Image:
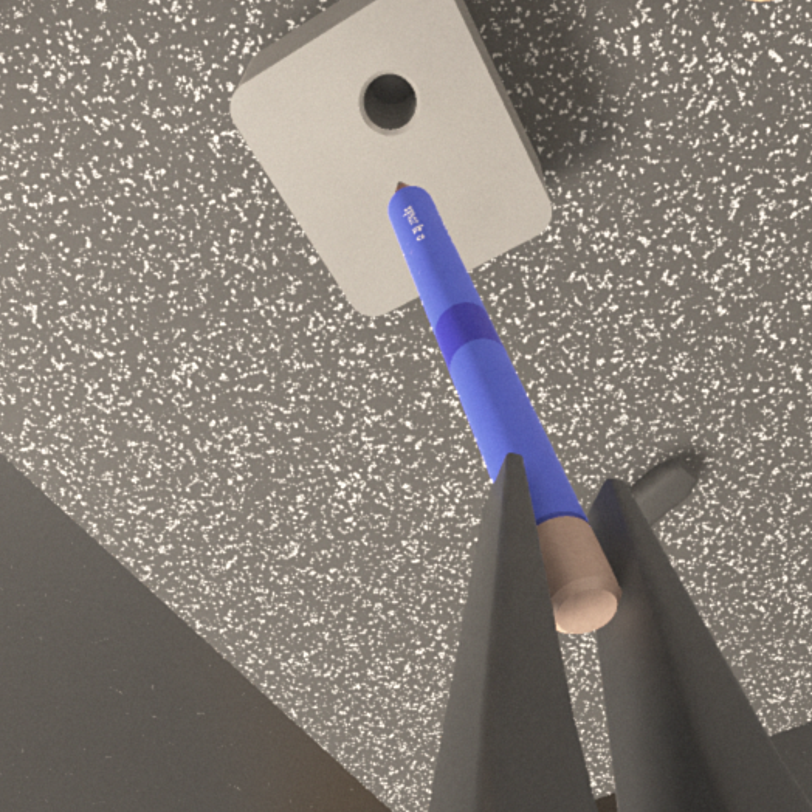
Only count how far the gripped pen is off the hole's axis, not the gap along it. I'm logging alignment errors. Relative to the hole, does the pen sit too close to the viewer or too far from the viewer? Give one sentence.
It sits too far from the viewer.
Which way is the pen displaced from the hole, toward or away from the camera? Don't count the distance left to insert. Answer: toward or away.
away
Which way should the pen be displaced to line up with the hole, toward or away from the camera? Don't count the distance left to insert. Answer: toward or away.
toward
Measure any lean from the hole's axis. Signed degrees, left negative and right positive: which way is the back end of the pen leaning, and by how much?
+11°
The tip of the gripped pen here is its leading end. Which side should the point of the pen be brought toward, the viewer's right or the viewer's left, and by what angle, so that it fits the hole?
The viewer's right, 11°
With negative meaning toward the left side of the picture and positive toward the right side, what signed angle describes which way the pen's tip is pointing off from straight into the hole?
-11°
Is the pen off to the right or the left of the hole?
It's off to the right.
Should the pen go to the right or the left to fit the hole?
It should go to the left.
